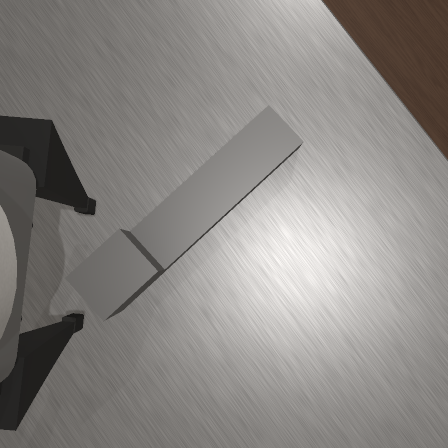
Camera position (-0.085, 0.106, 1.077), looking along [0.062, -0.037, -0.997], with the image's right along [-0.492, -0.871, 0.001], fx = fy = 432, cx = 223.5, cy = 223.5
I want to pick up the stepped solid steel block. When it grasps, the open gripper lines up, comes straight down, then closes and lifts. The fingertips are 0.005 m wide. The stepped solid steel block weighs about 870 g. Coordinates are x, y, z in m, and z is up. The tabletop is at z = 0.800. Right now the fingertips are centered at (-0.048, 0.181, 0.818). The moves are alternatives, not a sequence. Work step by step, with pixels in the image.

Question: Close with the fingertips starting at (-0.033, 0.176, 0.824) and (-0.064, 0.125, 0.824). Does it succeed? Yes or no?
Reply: Open fingertips: (76, 236) and (177, 240)
Their height above the table: 0.024 m
Way in: clear.
The fingers overlap it by 0.020 m from their tips.
They meet a corner or a slope.
That's too steep for friction to hold.
Answer: No

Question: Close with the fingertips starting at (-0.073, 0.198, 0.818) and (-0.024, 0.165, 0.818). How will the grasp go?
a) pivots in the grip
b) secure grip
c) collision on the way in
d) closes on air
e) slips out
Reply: Open fingertips: (77, 313) and (88, 214)
Their height above the table: 0.018 m
Way in: clear.
The fingers overlap it by 0.025 m from their tips.
They meet a corner or a slope.
That's too steep for friction to hold.
Answer: e
